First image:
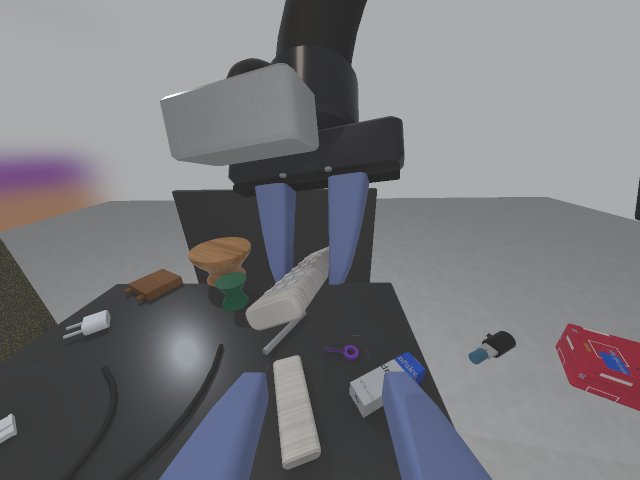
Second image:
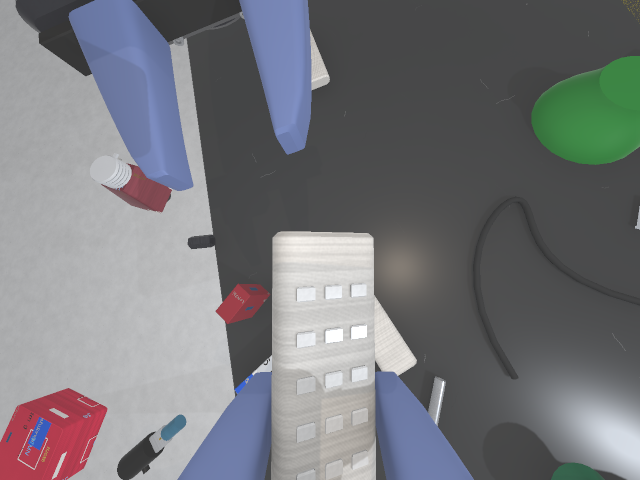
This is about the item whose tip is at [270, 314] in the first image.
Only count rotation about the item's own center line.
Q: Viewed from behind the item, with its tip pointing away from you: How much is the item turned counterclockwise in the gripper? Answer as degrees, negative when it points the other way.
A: -20
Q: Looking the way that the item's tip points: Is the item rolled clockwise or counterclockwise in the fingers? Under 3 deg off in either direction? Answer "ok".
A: Clockwise
